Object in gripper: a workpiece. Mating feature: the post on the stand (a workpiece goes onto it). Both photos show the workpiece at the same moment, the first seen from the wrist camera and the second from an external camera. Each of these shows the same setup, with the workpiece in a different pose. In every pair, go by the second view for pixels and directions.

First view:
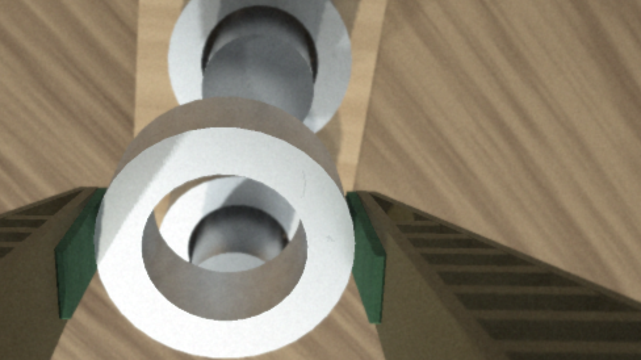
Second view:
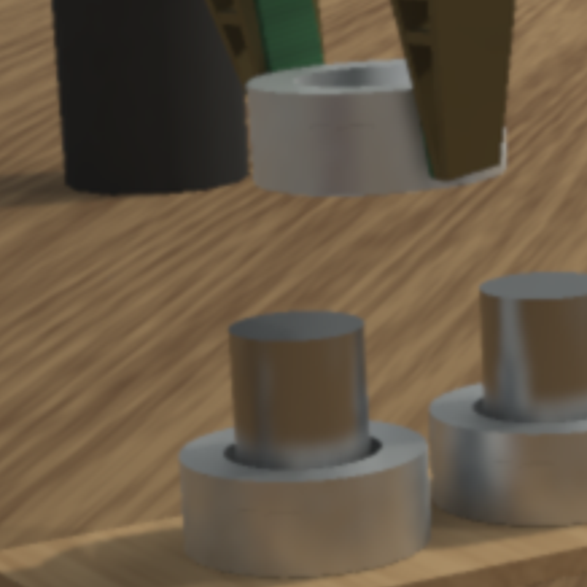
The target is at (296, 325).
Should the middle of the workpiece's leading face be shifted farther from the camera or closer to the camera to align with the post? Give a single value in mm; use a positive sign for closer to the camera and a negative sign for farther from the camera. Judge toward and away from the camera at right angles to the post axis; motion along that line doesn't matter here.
+4.7

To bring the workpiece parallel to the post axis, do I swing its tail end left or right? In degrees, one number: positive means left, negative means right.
-1
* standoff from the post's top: 25.6 mm

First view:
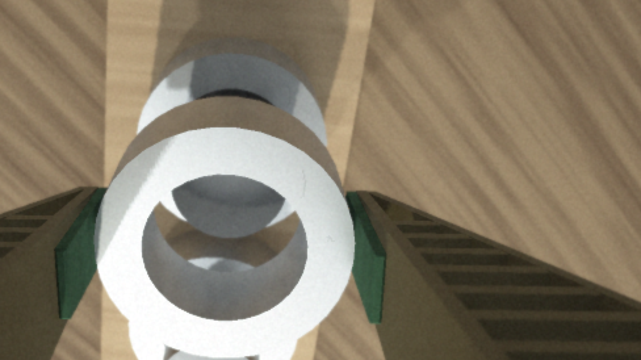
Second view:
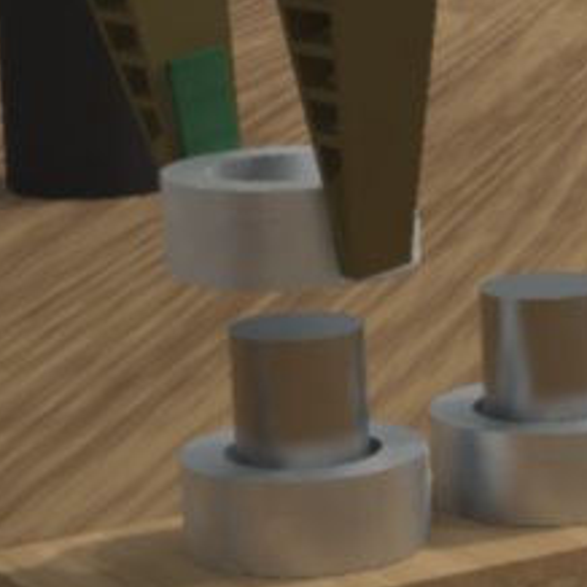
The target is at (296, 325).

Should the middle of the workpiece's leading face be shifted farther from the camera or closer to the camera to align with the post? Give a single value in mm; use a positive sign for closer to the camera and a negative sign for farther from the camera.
0.0

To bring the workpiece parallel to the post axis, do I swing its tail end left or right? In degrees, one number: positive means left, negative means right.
0
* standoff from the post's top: 10.9 mm

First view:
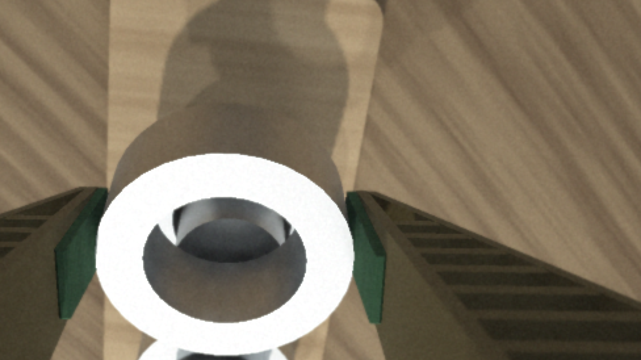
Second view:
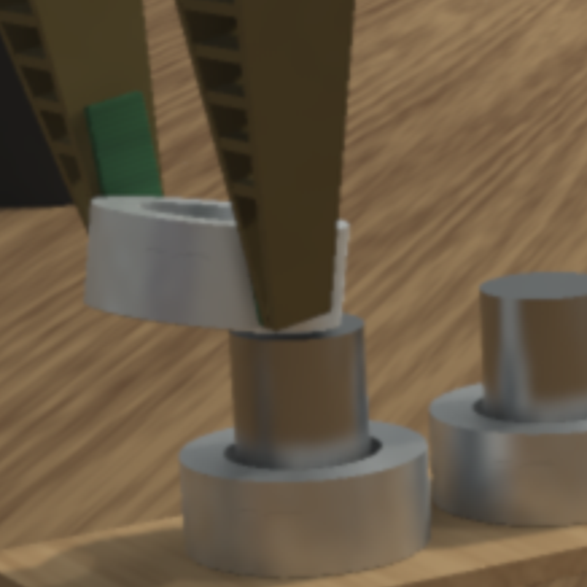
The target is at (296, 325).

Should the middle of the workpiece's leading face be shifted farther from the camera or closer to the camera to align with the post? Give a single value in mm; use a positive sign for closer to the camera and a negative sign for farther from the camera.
-9.5

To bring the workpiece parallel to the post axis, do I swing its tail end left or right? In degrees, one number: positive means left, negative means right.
+8
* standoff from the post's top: 5.1 mm

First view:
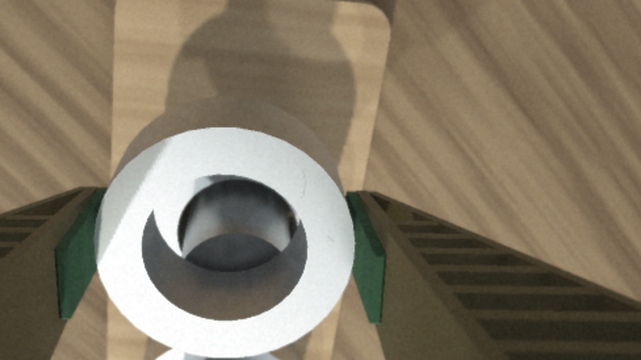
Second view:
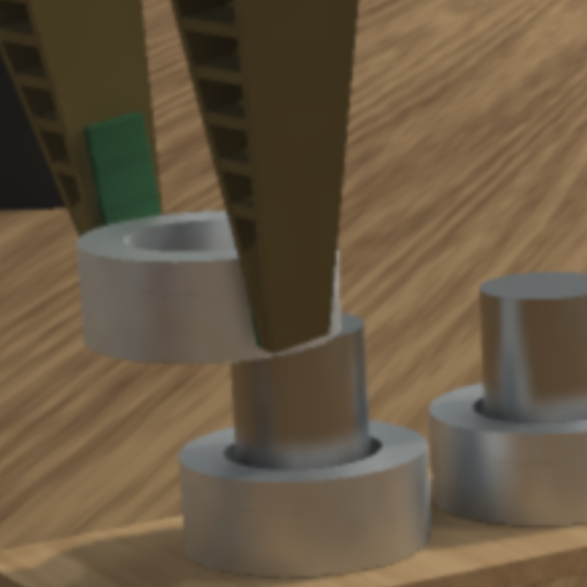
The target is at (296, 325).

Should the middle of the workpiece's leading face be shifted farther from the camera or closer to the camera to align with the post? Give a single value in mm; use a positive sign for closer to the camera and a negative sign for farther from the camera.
-11.2

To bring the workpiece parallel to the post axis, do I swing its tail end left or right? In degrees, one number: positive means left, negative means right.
0
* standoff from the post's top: 1.6 mm

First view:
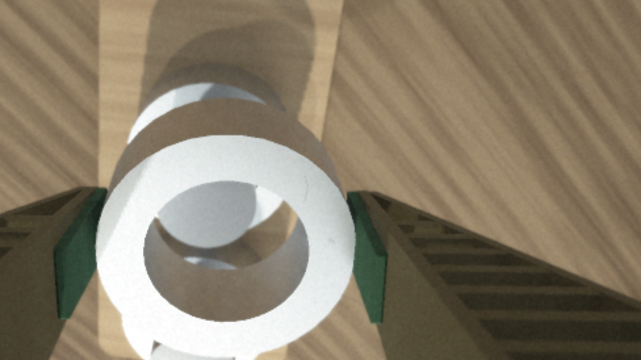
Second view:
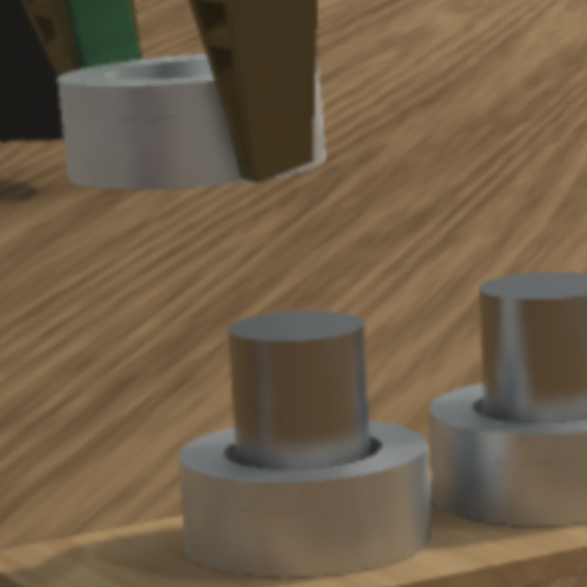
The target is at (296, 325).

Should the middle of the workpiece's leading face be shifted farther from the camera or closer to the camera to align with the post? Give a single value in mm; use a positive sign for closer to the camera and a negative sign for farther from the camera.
-3.1

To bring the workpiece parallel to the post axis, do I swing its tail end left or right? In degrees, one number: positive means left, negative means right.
-2
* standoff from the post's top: 29.4 mm
